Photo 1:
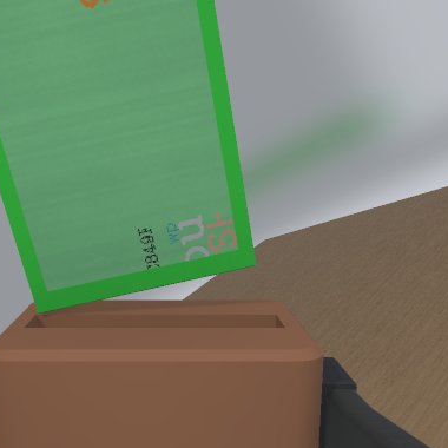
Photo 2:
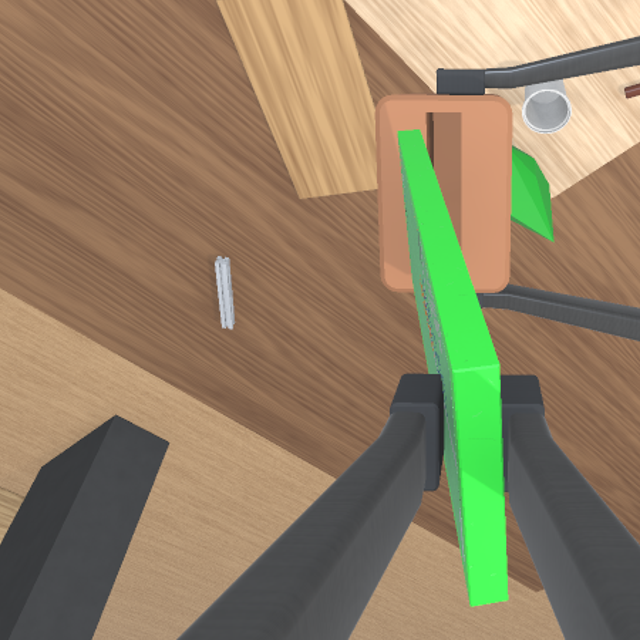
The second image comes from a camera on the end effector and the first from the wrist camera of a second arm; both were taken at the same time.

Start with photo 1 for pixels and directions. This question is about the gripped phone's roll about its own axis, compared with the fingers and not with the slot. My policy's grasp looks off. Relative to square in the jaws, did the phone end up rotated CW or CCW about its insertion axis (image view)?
CCW
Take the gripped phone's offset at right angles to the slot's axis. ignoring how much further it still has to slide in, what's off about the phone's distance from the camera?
it's too far
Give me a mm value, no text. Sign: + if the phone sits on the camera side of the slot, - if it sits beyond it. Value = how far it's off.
-9.2
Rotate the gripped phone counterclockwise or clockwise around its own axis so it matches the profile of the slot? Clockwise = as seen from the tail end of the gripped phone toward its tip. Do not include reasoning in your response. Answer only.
clockwise
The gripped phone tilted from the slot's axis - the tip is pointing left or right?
right
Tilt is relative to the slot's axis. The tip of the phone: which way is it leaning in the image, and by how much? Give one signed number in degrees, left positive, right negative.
-12°
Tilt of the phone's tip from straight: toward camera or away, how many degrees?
Away, 10°
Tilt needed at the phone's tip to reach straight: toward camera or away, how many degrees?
Toward, 10°
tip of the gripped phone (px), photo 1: (146, 284)
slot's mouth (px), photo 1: (155, 321)
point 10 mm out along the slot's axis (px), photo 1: (155, 277)
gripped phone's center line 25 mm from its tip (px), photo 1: (122, 183)
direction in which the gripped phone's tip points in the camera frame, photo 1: [0.20, 0.91, 0.36]
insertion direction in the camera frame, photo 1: [0.00, 0.98, 0.20]
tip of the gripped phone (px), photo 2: (415, 207)
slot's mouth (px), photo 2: (444, 198)
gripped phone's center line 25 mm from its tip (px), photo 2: (422, 237)
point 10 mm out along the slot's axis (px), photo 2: (442, 203)
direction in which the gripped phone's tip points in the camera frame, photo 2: [-0.17, -0.47, 0.87]
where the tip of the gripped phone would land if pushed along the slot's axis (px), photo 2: (417, 204)
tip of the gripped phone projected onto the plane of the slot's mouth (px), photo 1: (147, 311)
